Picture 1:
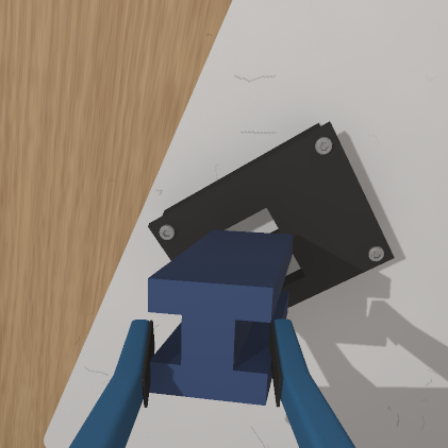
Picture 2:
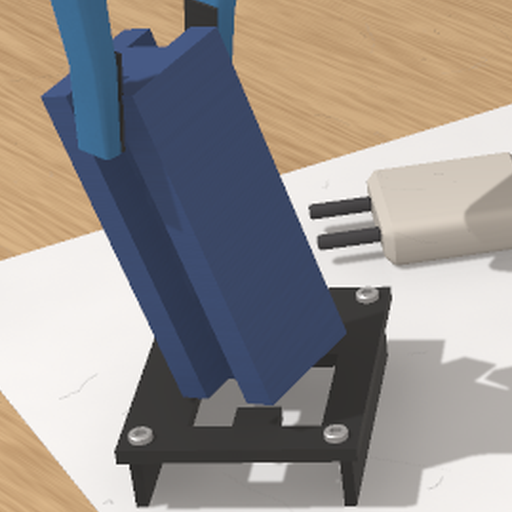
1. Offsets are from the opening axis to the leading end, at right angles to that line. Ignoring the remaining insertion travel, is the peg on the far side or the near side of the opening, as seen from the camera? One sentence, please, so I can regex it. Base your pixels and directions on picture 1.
It is on the far side.
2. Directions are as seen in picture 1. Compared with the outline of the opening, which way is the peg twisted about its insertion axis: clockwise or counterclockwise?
It's twisted clockwise.
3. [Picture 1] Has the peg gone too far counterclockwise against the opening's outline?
No
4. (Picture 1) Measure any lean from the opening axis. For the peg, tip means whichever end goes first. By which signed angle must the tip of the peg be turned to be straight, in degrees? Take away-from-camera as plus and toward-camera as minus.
-13°
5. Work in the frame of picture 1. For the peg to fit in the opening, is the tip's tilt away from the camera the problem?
Yes
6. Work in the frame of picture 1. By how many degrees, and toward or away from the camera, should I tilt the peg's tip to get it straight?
13 degrees, toward the camera.
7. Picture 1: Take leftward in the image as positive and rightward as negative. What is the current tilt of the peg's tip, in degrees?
-7°
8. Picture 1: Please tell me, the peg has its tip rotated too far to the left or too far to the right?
Too far to the right.
